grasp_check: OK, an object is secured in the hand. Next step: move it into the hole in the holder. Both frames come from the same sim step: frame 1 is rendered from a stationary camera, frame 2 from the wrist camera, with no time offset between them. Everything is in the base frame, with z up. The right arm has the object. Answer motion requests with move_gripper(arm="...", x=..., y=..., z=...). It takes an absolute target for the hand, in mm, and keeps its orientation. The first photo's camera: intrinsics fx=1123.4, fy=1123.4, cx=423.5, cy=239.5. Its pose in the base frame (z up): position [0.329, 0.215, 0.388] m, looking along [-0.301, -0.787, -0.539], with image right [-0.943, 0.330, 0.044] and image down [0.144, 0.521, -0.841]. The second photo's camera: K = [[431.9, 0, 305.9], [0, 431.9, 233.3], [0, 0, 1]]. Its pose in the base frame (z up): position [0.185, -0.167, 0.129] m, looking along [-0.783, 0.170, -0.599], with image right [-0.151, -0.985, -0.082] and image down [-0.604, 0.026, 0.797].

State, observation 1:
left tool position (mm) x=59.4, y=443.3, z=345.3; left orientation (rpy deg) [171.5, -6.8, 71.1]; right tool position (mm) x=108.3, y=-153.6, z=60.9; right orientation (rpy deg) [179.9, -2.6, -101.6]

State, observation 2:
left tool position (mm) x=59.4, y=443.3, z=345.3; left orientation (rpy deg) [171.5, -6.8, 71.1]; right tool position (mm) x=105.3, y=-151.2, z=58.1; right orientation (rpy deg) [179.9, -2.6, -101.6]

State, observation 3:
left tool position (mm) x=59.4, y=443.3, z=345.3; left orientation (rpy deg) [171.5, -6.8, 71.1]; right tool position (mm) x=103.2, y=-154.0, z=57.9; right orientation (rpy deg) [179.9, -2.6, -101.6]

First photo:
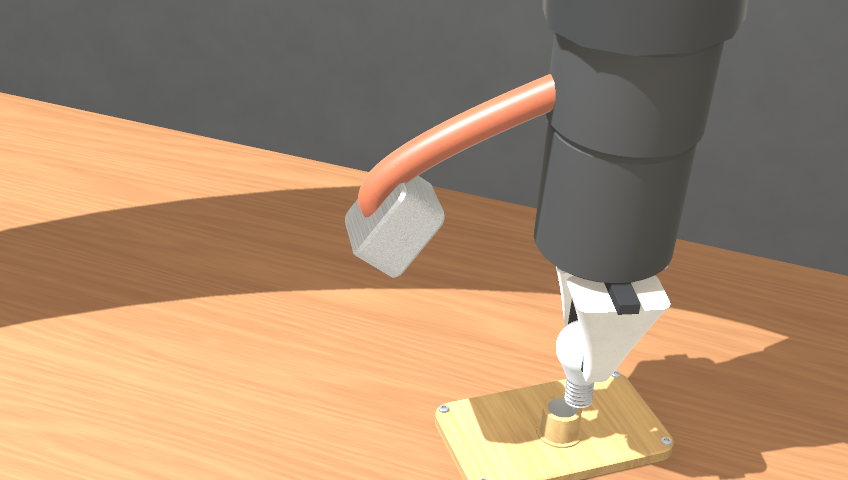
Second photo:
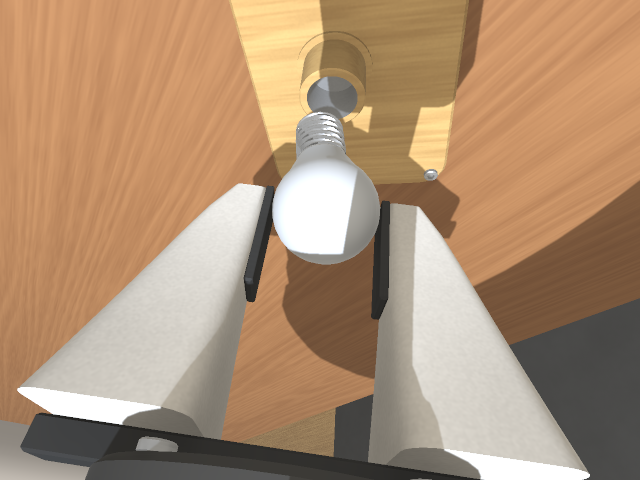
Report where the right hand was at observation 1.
x=108.3, y=-153.6, z=60.9
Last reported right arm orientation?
[179.9, -2.6, -101.6]
